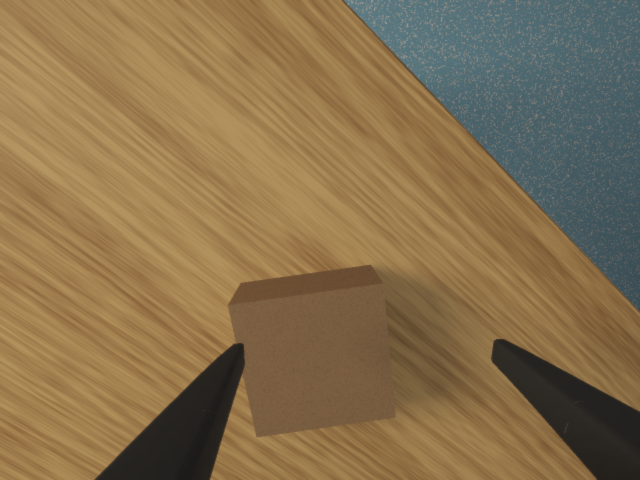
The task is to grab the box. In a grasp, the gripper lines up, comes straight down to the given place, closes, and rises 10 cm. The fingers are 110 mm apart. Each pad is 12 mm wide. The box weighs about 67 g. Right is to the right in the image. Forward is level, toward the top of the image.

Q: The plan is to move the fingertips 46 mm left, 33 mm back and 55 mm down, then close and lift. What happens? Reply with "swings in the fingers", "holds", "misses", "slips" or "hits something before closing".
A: hits something before closing
